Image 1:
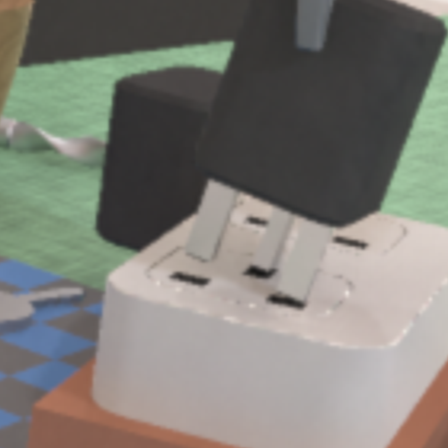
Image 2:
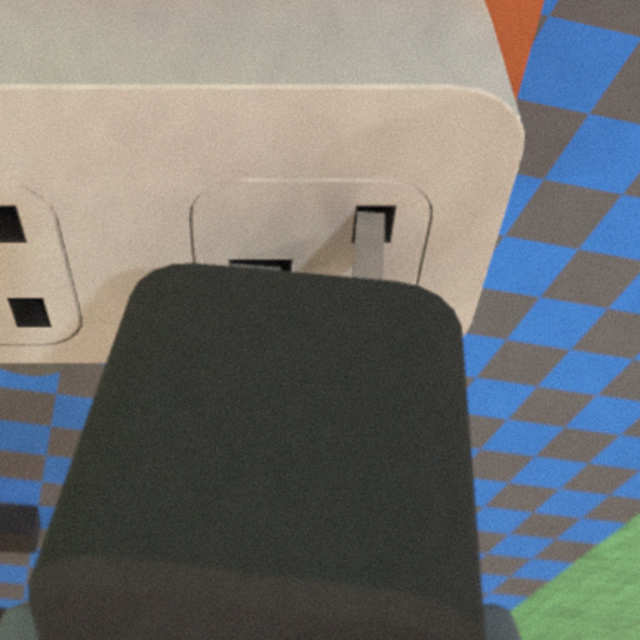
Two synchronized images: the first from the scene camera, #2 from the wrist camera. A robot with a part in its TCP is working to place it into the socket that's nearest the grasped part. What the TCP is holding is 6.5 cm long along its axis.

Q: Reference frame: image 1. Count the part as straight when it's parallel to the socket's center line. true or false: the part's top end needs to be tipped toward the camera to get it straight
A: true
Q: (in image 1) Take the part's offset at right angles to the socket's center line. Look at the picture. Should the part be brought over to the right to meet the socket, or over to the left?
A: left
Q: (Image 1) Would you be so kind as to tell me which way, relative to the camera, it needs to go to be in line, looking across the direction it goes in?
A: Toward the camera
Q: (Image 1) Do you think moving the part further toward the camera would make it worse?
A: No
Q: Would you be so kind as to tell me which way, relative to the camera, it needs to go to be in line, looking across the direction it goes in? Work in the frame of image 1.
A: Toward the camera
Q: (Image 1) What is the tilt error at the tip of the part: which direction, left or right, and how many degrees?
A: Left, 11°
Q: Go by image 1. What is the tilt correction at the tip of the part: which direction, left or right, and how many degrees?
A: Right, 11°
